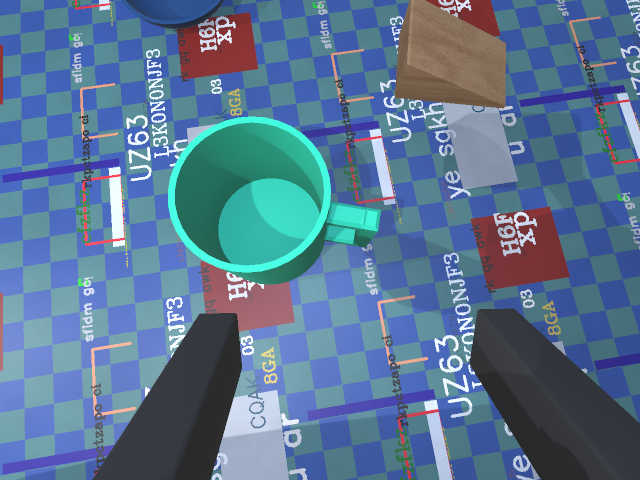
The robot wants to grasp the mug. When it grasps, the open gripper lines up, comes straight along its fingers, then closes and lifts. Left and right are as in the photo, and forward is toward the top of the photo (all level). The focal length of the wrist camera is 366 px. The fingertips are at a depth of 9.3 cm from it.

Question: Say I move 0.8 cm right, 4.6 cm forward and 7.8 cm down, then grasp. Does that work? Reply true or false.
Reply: false

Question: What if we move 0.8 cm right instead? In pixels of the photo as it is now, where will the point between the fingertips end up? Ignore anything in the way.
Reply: (390, 340)

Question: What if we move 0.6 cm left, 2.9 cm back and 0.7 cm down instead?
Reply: (331, 455)
